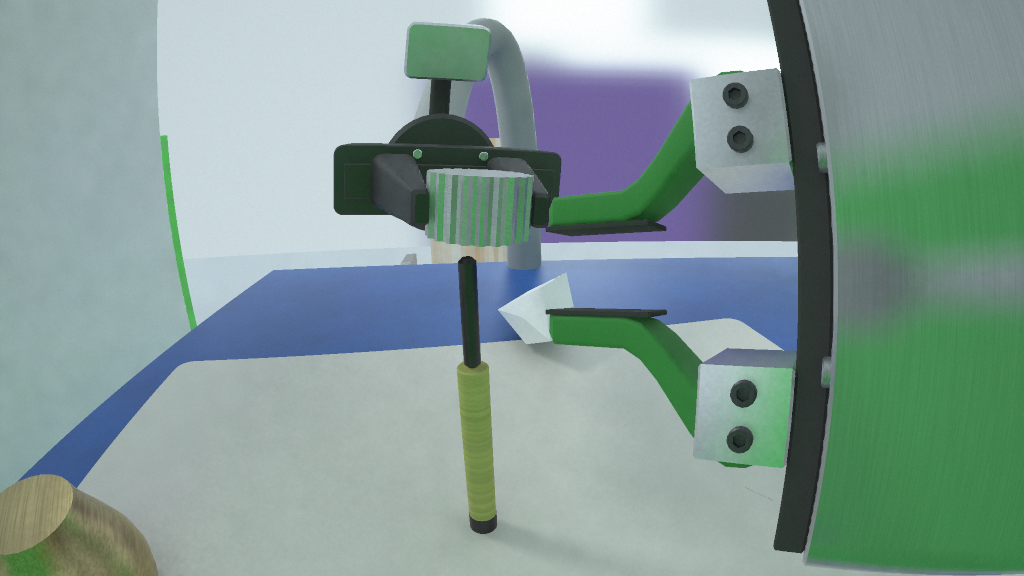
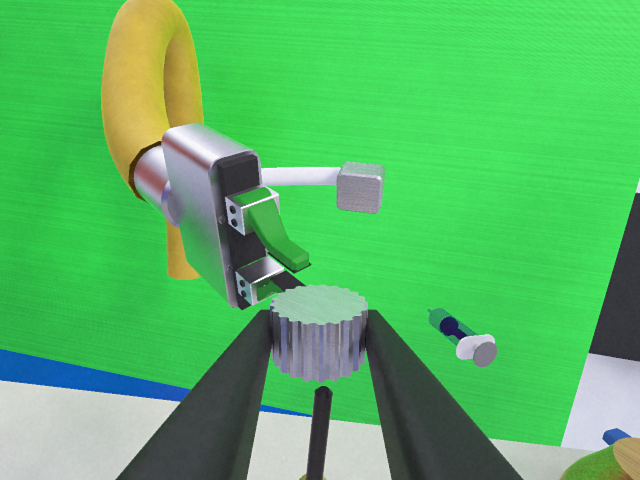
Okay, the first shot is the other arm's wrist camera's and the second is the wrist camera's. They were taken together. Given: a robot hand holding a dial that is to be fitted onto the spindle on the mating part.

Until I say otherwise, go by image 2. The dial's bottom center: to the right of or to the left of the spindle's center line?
Left

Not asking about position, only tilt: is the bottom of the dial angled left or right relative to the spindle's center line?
Right

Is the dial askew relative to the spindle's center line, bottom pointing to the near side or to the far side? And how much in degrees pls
0 degrees

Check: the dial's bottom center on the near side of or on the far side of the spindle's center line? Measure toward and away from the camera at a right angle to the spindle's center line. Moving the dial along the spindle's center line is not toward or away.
Far side

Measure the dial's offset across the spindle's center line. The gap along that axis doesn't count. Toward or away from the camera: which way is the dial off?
Away from the camera
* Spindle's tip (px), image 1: (466, 257)
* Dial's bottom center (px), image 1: (477, 235)
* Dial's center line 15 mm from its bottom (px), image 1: (479, 191)
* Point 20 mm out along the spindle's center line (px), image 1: (464, 202)
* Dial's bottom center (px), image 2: (318, 354)
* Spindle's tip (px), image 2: (324, 388)
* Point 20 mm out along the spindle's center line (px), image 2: (329, 340)
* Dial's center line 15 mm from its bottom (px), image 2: (318, 318)
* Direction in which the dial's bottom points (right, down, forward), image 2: [-0.01, 0.96, 0.27]
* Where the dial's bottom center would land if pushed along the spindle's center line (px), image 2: (316, 376)
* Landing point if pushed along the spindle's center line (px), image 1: (478, 262)

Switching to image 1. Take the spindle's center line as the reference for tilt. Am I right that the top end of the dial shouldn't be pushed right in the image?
Yes

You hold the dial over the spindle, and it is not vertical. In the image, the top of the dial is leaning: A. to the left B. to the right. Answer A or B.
B

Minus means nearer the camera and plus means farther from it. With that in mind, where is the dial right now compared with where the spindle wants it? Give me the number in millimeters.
-7.2 mm

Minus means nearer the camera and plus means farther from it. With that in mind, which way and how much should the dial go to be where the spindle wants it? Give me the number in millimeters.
+7.2 mm

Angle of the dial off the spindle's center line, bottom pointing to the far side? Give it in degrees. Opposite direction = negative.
-1

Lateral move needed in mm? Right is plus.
-3.9 mm
